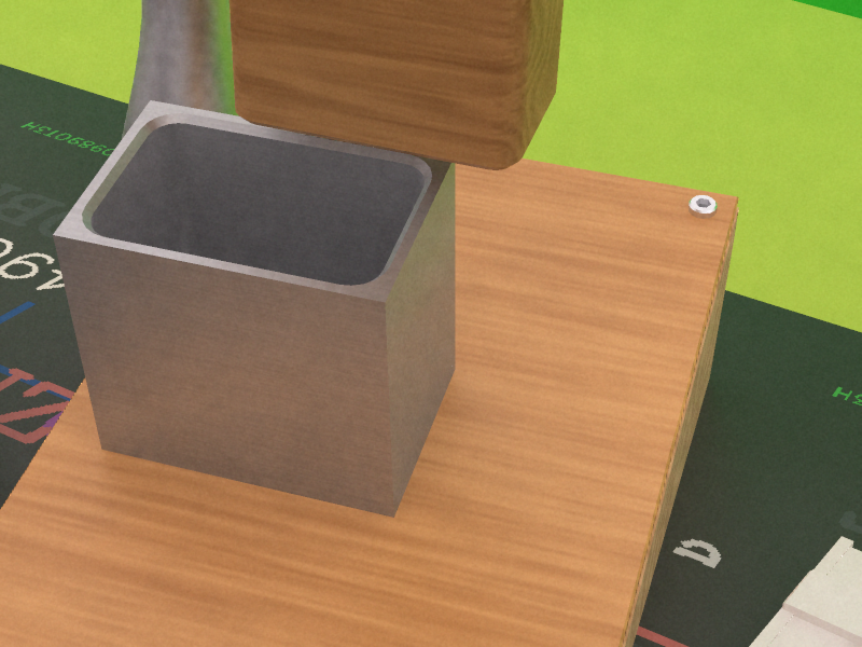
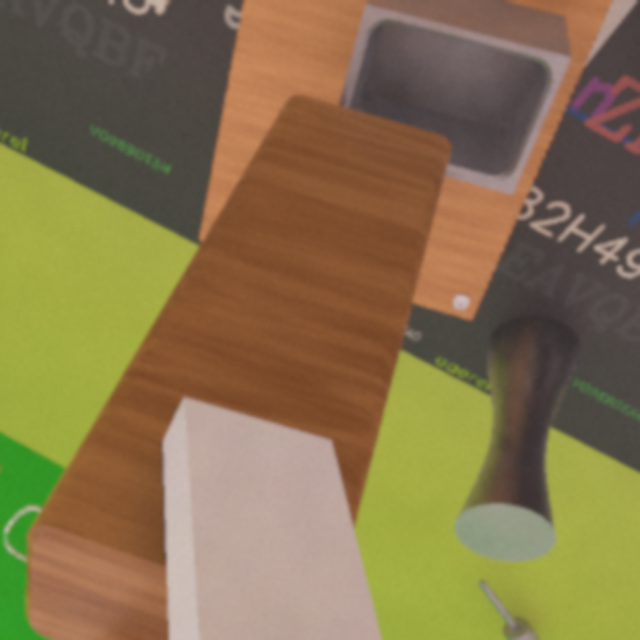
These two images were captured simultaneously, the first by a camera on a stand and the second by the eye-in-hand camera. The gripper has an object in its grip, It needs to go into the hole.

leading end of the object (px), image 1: (397, 105)
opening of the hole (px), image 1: (259, 194)
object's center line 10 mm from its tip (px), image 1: (398, 40)
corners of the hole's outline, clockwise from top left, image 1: (159, 113), (432, 162), (372, 285), (78, 226)
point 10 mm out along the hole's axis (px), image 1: (252, 134)
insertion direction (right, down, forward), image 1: [0.01, 0.72, 0.69]
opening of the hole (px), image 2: (441, 103)
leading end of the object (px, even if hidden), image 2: (356, 163)
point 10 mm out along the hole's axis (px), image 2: (438, 115)
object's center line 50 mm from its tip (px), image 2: (311, 271)
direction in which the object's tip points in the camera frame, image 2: [0.31, -0.68, 0.66]
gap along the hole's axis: 6.2 mm
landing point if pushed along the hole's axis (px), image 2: (359, 155)
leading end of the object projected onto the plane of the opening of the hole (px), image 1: (399, 141)

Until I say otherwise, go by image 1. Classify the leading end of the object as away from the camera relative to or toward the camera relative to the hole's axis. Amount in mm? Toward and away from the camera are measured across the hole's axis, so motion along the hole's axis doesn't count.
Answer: away, 9.5 mm

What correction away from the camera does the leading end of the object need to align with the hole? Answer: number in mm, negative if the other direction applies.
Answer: -9.5

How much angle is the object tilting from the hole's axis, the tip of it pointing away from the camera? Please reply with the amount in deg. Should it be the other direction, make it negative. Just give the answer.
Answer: -5.6

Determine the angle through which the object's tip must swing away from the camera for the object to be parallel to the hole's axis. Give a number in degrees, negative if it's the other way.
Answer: +5.6

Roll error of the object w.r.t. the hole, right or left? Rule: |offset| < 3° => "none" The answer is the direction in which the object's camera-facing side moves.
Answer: none

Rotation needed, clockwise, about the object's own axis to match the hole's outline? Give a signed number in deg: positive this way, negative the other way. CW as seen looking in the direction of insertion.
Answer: -0.7

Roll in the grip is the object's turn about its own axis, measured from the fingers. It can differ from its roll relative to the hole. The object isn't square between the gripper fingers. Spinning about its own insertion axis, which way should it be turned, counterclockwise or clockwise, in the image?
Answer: clockwise

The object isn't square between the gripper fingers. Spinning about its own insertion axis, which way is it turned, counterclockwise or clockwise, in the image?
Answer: counterclockwise

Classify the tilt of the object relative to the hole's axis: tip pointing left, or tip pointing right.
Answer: left

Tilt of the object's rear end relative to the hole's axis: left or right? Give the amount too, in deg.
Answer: right, 2.6°
